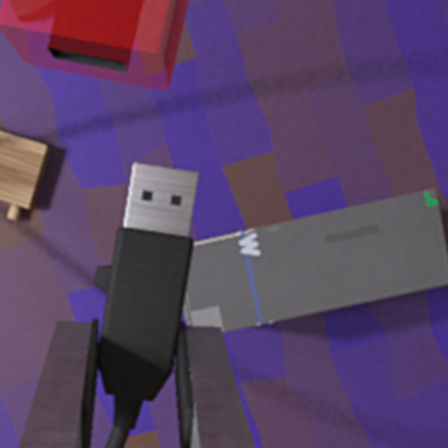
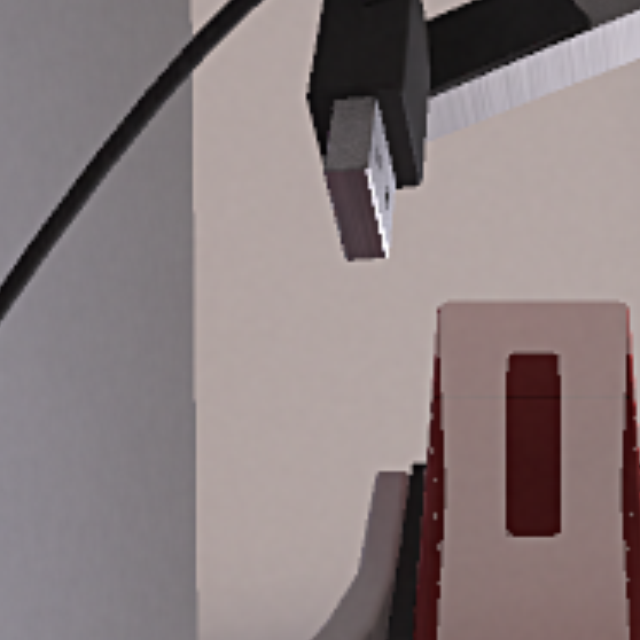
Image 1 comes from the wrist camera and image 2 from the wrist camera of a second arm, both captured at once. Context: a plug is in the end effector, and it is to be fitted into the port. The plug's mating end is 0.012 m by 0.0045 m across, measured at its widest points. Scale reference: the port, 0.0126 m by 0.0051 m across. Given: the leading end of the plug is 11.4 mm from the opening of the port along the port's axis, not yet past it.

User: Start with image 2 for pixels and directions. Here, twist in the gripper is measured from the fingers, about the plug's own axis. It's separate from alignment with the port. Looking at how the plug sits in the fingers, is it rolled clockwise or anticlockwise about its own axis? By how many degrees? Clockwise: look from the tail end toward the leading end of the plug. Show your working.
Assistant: Across its leading end, its midline runs from (334, 218) to (379, 214)
Square in the fingers, that would run from (334, 218) to (379, 214)
So it's rolled about 0°
Answer: 0 degrees
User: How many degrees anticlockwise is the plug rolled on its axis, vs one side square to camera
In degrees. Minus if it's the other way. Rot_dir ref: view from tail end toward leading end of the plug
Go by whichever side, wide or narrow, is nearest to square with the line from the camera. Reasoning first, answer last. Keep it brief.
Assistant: Across its leading end, its midline runs from (334, 218) to (379, 214)
Square to the camera, that would run from (334, 213) to (379, 219)
So it's rolled about 16° clockwise
Answer: -16
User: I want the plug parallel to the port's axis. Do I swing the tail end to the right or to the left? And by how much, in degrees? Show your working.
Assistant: Leading end at (356, 216)
30 mm back along its center line: (376, 46)
If it were straight, that would be at (379, 61)
The difference has a component of 3.4 px to the left
At about 8.81 px/mm, that's 3.4 / 8.81 = 0.4 mm
Its tail end leans asin(0.4 / 30) = 1° that way, so its leading end points to the right
Answer: 1 degree right
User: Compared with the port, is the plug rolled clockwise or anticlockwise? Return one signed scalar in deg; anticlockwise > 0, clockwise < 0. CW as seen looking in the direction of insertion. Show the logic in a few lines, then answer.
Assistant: Across its leading end, its midline runs from (334, 218) to (379, 214)
Matched to the port, that would run from (334, 216) to (379, 216)
So it's rolled about 6° clockwise
Answer: -6
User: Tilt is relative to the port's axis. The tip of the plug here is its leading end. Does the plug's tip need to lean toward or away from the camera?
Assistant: It needs to lean toward the camera.
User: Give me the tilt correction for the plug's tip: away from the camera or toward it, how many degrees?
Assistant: Toward the camera, 4°
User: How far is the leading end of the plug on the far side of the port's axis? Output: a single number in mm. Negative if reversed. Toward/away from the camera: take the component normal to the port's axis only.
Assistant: -12.9
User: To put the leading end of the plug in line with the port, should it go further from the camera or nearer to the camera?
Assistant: Further
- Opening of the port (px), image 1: (87, 60)
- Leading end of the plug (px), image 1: (166, 168)
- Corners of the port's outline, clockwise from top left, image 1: (46, 47), (124, 61), (127, 72), (53, 58)
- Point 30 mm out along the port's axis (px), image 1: (46, 243)
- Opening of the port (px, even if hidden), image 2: (533, 401)
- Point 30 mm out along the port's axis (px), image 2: (533, 221)
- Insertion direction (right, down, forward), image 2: [0.00, 0.60, -0.80]
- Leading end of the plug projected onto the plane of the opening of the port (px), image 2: (346, 287)
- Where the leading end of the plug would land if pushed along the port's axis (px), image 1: (180, 107)
